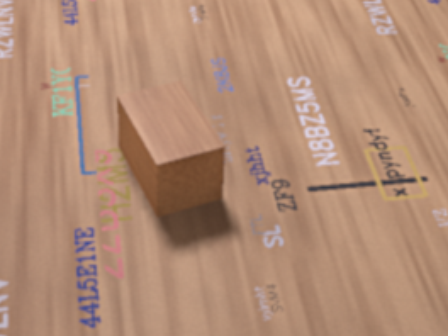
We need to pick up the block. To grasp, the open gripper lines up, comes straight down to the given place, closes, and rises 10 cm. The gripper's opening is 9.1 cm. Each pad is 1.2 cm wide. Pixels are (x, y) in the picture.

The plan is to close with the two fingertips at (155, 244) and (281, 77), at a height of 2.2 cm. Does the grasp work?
No
